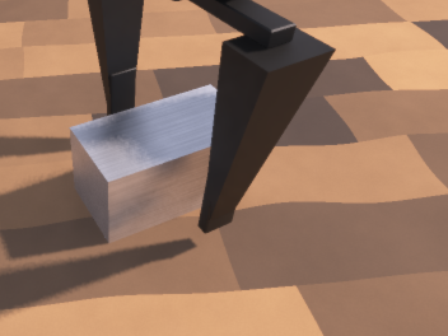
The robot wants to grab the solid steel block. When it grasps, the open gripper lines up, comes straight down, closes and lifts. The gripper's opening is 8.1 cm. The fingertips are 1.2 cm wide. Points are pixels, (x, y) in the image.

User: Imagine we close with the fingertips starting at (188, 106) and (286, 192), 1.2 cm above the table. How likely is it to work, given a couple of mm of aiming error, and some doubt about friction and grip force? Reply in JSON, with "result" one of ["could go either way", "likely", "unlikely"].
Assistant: {"result": "could go either way"}
